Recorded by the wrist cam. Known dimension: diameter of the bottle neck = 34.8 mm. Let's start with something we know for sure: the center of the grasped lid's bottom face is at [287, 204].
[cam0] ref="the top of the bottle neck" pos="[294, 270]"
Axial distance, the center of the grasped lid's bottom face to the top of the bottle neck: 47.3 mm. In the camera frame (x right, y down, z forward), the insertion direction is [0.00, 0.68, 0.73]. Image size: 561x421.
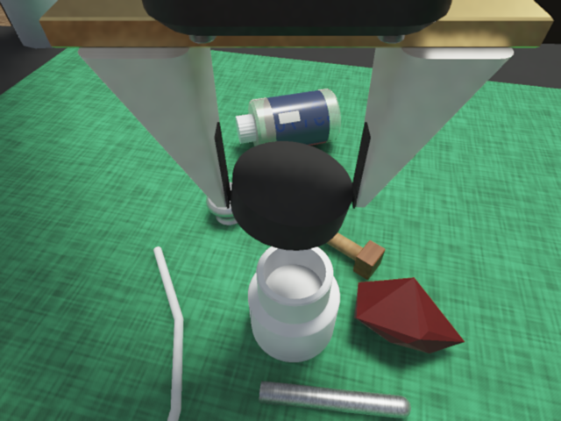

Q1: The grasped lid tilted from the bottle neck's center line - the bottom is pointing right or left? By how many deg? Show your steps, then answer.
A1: Bottom at [287, 204]
10 mm back along its center line: [292, 184]
If it were straight, that would be at [288, 183]
The difference has a component of 4.7 px right
At about 3.02 px/mm, that's 4.7 / 3.02 = 1.6 mm
Its upper end leans asin(1.6 / 10) = 9° that way, so its bottom points left
So: left, 9°

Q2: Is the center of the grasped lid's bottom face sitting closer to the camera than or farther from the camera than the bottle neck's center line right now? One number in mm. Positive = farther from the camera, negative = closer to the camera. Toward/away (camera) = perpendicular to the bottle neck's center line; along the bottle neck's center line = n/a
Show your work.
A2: Bottom at [287, 204], bottle neck at [294, 270]
Gap along the axis ≈ 47.3 mm
Pushed straight on, it lands at [287, 277]
Its miss has a component of 7.3 px closer to the camera
Scale that way ≈ 1.92 px/mm
Offset = 7.3 / 1.92 = 3.8 mm
So: -3.8

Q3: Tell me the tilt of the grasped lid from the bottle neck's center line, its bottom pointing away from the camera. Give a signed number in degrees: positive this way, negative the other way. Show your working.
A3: If it were straight, the grasped lid would be seen about 43° from end-on
It's seen about 44° from end-on
Its upper end leans 44 - 43 = 1° farther from the camera, so its bottom points closer to the camera
So: -1
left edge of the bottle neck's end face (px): [257, 269]
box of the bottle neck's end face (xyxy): [257, 240, 331, 304]
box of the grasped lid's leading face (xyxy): [230, 166, 343, 250]
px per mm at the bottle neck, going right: 2.2
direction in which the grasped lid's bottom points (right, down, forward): [-0.16, 0.68, 0.72]
